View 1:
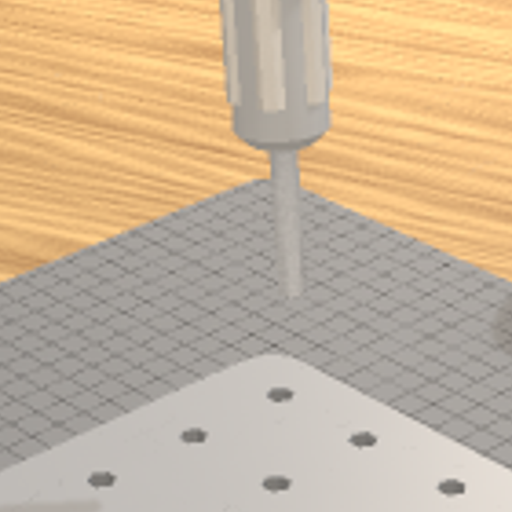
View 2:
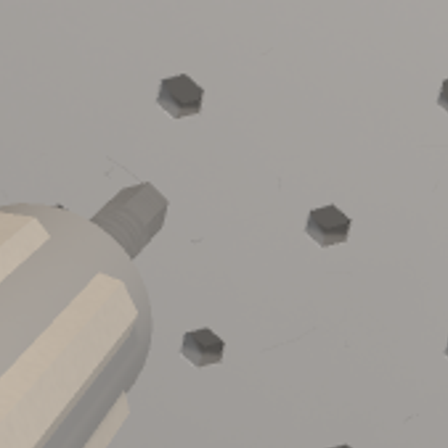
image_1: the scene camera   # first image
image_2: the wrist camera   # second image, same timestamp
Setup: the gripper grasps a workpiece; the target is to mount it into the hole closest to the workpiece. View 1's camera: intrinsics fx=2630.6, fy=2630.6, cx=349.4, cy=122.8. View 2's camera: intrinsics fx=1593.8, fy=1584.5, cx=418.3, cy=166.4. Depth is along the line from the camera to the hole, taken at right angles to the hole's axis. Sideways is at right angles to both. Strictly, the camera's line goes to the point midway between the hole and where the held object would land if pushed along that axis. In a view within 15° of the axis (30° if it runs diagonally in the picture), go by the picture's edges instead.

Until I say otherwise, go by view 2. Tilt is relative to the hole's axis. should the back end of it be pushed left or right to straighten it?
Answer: right
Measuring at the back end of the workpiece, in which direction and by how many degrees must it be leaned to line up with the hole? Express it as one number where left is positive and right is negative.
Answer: -7°
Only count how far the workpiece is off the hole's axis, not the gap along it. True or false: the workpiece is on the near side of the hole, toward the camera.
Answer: True
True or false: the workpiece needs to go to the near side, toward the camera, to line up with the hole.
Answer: False
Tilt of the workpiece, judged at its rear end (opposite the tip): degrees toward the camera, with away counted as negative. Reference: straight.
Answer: 4°
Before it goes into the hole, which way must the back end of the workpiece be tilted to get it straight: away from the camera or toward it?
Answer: The back end must be tilted 4° away from the camera.
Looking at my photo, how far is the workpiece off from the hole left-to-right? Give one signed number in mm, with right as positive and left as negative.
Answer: +2 mm
